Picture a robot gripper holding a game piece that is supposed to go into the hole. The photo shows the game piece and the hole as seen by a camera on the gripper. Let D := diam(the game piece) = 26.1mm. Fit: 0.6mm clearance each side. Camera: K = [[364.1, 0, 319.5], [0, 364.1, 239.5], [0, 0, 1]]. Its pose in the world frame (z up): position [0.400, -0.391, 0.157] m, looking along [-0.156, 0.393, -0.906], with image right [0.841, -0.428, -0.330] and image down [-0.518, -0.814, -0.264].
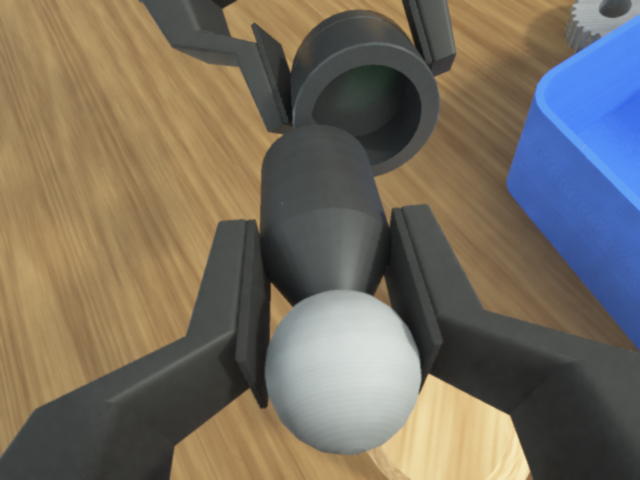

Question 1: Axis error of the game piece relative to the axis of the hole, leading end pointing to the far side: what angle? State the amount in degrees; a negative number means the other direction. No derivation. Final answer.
0
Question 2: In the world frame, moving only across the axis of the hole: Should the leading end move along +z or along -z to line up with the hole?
+z
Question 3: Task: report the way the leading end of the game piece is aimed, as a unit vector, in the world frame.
[0.20, 0.90, -0.39]
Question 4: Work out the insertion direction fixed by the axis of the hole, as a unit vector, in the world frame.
[0.21, 0.90, -0.39]
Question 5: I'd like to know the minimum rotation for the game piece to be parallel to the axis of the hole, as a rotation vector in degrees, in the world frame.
[0, 0, -1]
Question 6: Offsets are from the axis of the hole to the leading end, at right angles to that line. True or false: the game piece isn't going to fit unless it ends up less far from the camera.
True
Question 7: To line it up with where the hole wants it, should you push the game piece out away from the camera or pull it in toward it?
Pull in
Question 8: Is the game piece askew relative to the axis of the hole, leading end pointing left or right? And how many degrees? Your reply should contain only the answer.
1° left
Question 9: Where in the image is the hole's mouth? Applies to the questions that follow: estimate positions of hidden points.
(366, 121)
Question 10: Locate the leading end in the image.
(315, 172)
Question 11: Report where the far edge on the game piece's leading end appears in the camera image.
(325, 208)
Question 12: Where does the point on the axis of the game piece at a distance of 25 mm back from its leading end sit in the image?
(325, 249)
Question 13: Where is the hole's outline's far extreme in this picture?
(372, 165)
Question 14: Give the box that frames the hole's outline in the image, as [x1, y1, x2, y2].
[311, 65, 421, 167]
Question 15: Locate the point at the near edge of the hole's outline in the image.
(358, 66)
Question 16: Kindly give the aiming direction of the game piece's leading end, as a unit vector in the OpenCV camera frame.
[-0.09, -0.73, 0.67]
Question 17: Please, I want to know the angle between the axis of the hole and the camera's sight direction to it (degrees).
31
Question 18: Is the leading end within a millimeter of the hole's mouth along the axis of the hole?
no
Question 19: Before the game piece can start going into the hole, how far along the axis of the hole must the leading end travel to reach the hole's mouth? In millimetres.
9.0 mm
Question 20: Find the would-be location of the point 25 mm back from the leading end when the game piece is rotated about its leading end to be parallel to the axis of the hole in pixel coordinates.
(323, 249)
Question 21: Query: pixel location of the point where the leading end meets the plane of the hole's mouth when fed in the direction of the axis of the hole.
(312, 151)
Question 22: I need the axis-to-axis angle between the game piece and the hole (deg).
1
